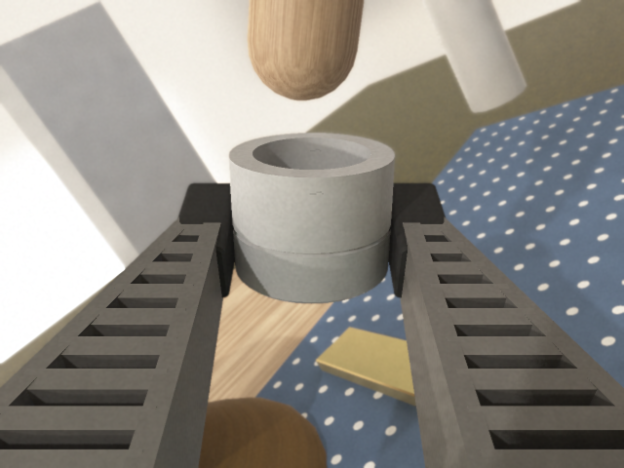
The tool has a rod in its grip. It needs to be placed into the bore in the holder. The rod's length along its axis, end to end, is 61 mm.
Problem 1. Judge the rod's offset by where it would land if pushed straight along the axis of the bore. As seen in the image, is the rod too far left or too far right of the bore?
Too far left
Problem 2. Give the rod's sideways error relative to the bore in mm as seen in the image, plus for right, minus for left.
-2.5 mm
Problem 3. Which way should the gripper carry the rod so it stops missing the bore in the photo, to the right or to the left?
It should carry it to the right.
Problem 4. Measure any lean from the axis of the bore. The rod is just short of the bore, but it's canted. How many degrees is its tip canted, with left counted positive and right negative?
+6°
